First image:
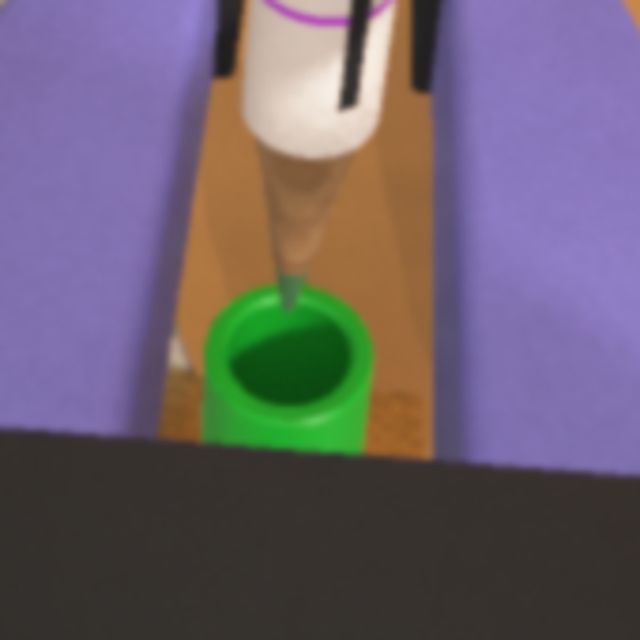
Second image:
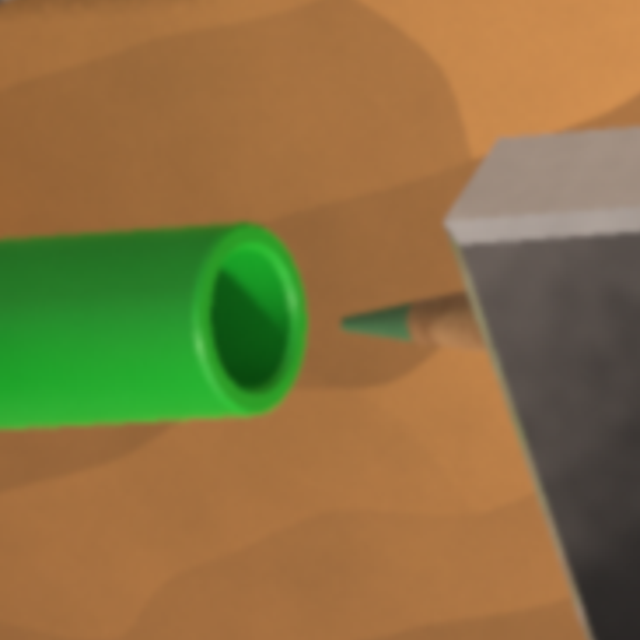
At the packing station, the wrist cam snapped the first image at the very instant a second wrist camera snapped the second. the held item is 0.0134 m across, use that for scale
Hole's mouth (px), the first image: (289, 349)
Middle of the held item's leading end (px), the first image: (287, 306)
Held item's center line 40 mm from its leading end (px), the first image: (319, 26)
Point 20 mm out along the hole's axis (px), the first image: (297, 226)
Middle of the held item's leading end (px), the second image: (343, 323)
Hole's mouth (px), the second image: (256, 318)
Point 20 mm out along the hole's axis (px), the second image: (449, 306)
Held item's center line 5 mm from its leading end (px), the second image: (393, 322)
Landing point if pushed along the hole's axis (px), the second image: (242, 330)
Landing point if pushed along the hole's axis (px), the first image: (283, 368)

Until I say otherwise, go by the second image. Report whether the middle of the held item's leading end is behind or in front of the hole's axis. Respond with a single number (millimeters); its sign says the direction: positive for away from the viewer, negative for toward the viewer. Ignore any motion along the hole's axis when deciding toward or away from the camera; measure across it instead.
-2.4

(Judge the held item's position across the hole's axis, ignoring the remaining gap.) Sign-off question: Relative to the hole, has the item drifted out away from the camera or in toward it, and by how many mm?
In toward the camera, 2.4 mm

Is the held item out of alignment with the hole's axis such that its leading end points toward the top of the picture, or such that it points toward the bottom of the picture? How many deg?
Up, 1.5°

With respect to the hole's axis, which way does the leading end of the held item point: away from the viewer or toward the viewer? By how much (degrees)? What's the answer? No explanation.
Toward, 0.7°

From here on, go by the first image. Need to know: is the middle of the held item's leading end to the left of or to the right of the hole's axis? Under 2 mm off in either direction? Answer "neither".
neither

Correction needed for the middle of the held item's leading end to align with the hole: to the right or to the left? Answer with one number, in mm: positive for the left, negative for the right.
-0.5
